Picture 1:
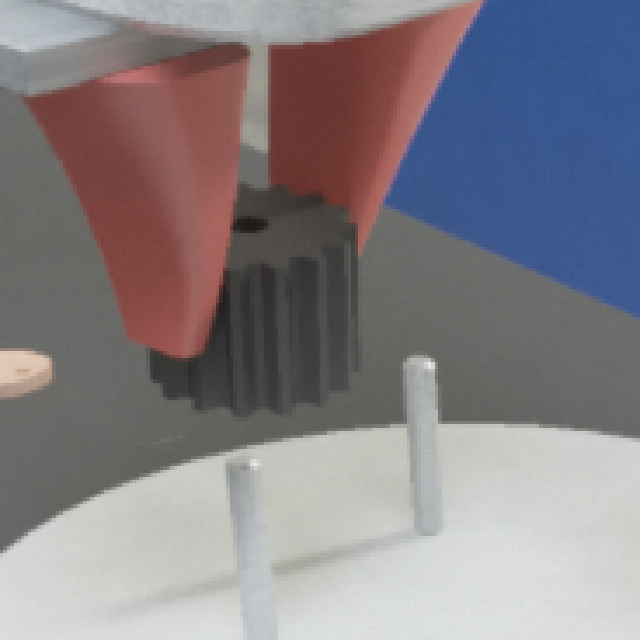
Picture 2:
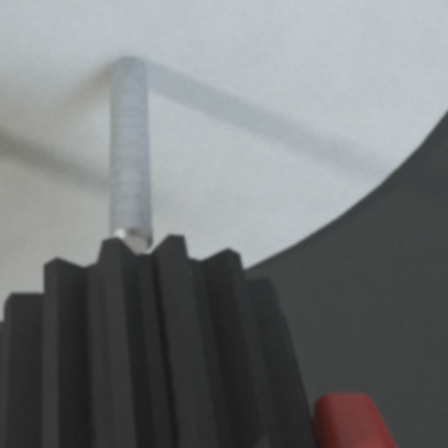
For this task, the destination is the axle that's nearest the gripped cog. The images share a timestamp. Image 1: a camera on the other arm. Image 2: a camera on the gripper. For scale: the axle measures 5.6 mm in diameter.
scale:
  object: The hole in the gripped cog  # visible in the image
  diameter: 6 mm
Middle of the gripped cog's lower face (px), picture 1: [254, 368]
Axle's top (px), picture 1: [241, 459]
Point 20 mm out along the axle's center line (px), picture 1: [227, 340]
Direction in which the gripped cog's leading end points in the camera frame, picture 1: [-0.05, 0.81, 0.58]
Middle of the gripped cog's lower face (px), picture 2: [140, 340]
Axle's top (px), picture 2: [131, 246]
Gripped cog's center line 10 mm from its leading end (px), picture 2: [148, 421]
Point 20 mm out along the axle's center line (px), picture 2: [133, 396]
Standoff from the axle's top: 16.4 mm
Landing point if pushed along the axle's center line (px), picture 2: [138, 219]
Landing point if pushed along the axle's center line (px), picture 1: [265, 467]
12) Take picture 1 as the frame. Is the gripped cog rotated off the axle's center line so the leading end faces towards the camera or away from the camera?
Away
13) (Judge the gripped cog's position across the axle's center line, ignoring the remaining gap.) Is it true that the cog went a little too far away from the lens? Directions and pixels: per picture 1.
No
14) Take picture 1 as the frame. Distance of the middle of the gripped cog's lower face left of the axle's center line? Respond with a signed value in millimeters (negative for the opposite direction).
-3.6
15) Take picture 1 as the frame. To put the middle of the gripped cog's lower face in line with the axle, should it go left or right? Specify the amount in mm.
Left, 3.6 mm
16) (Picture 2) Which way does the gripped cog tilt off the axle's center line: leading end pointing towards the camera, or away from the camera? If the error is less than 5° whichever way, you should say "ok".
Away
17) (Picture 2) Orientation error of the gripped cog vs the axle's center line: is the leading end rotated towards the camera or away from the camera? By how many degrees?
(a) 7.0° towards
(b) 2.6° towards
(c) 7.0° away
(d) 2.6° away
c
